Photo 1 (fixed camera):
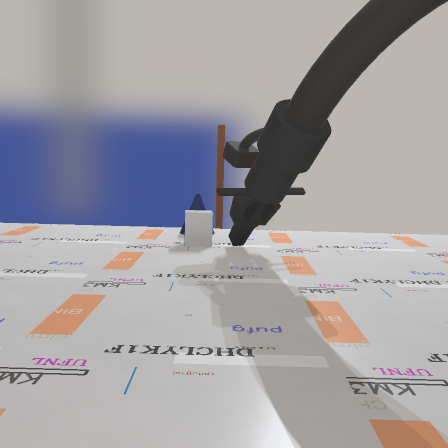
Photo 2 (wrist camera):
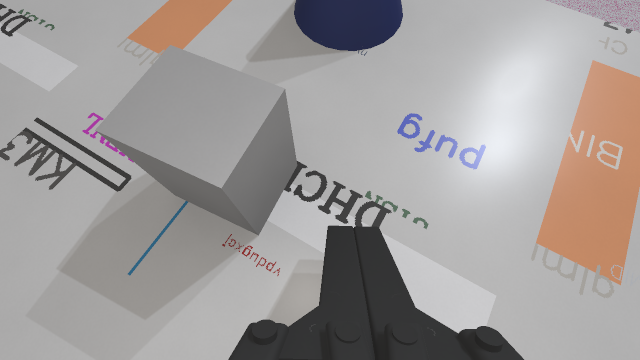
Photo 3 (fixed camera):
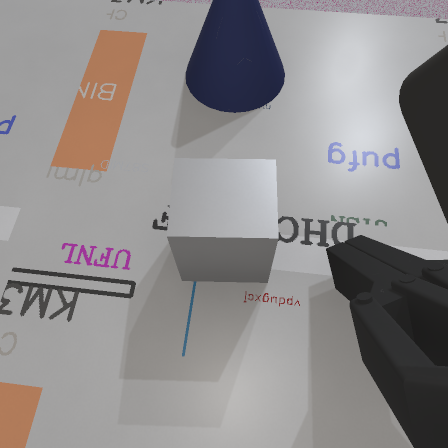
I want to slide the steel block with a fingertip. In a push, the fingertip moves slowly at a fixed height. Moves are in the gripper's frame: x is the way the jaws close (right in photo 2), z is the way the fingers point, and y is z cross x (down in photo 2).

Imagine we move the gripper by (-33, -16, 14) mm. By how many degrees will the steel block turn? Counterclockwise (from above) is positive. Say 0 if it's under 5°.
0

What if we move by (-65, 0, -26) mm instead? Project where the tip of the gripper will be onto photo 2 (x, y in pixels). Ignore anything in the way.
(112, 297)

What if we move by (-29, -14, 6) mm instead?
(270, 204)
